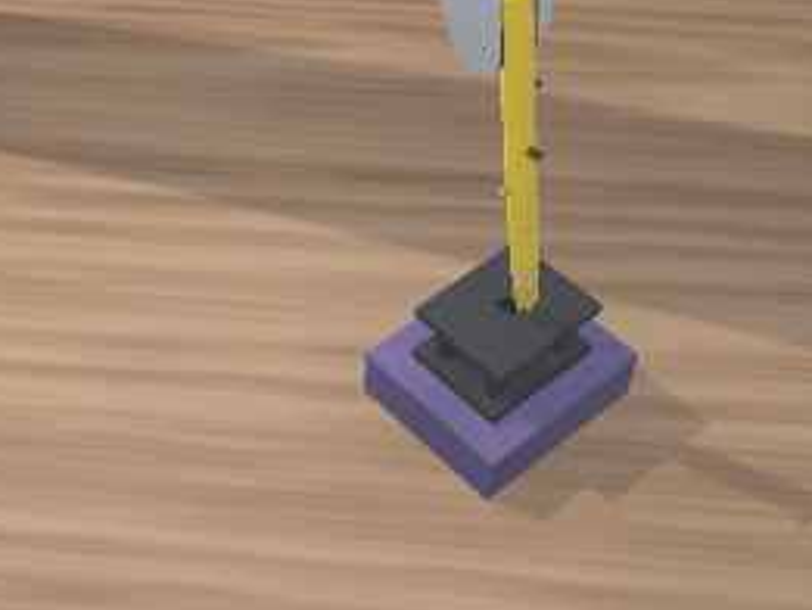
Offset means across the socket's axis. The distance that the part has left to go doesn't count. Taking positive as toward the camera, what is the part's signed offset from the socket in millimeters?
+2 mm
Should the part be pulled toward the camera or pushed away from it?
pushed
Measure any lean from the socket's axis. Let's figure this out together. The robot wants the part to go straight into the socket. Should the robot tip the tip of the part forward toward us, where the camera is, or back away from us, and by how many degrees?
Forward toward us, 8 degrees.
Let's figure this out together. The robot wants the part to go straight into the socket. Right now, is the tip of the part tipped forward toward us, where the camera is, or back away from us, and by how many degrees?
Back away from us, 8 degrees.
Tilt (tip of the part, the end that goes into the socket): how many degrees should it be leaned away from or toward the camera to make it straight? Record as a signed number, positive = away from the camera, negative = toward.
-8°
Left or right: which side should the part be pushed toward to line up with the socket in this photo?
left
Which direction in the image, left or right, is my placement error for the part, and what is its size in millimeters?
Right, 4 mm
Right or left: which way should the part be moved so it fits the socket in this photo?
left
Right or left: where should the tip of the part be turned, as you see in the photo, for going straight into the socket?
left
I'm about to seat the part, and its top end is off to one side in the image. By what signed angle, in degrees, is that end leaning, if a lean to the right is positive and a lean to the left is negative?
-7°
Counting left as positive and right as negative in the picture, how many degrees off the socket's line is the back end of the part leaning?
7°
